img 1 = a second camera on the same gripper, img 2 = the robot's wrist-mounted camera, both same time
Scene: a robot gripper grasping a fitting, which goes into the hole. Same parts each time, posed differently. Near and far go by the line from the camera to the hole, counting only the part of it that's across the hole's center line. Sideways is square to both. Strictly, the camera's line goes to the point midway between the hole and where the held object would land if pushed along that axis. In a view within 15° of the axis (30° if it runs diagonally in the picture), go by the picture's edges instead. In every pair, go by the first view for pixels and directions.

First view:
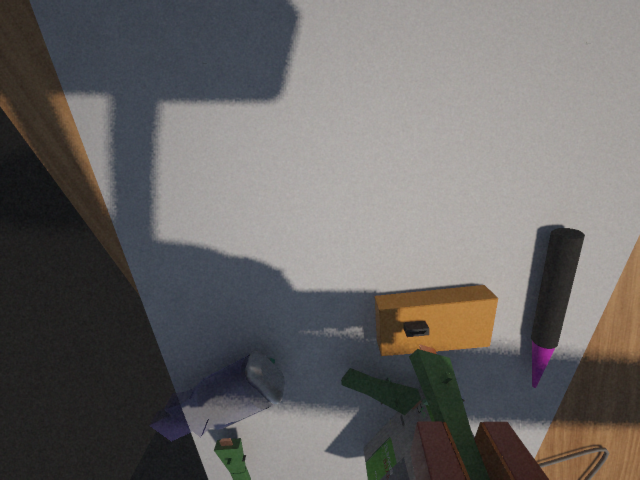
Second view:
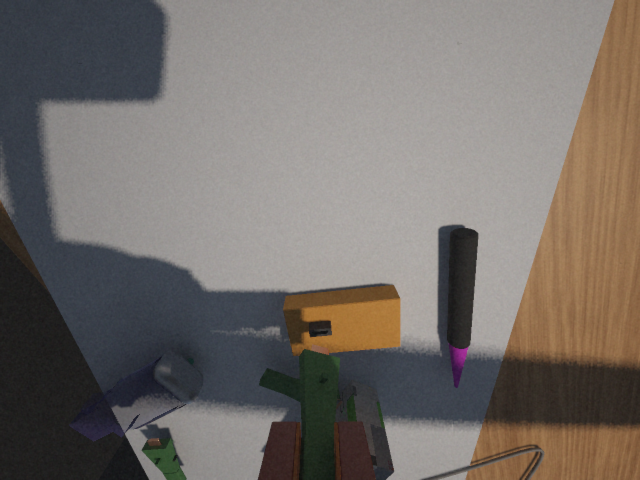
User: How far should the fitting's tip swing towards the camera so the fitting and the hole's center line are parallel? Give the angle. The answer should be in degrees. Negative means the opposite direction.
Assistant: -10

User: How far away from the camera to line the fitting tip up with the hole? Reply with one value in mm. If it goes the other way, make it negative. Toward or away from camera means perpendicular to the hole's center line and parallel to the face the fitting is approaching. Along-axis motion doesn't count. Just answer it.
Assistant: +1
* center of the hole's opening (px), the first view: (418, 332)
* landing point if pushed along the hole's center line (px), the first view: (417, 330)

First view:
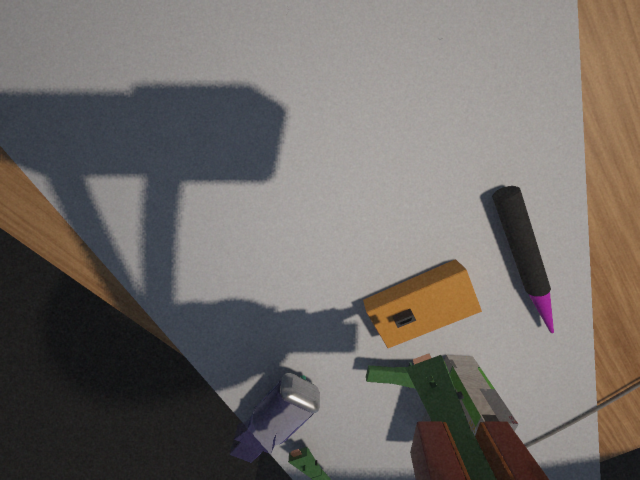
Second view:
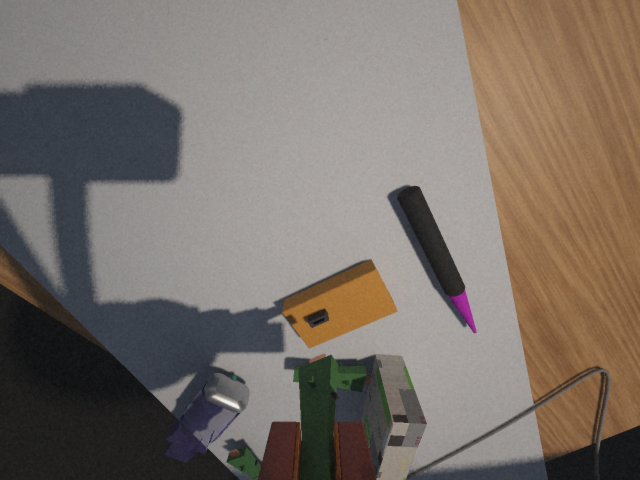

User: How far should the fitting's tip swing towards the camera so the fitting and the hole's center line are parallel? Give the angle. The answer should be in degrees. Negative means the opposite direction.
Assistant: 0

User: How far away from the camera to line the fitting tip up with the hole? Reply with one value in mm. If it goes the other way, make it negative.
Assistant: 0
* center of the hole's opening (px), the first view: (405, 321)
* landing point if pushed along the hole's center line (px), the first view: (405, 321)

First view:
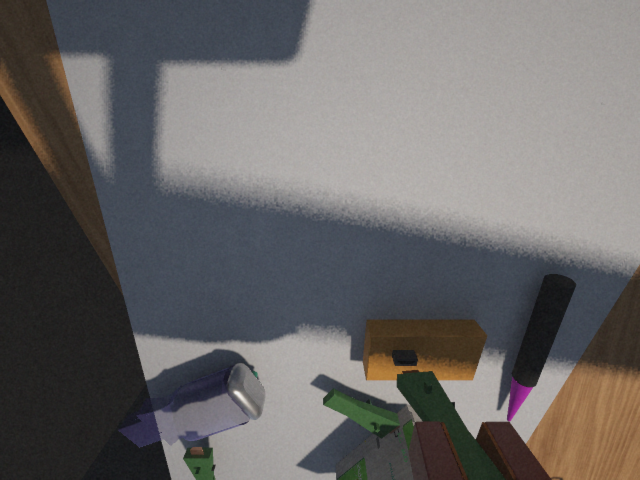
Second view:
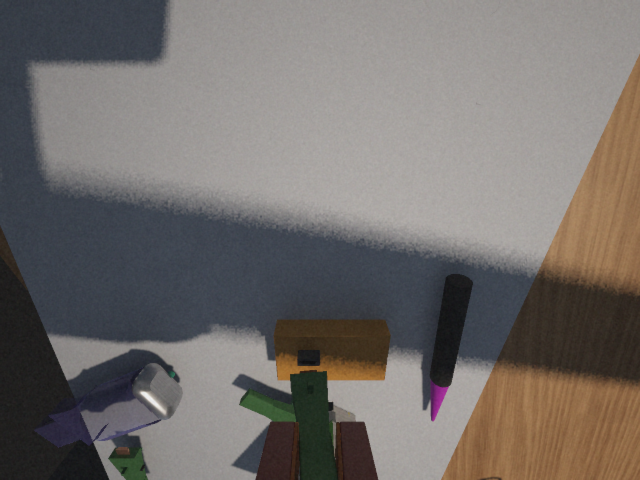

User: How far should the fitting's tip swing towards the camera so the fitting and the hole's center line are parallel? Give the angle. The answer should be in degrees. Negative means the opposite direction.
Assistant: +10

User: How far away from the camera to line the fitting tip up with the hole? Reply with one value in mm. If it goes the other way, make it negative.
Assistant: 0
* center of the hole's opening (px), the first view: (406, 362)
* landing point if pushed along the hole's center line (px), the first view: (406, 362)
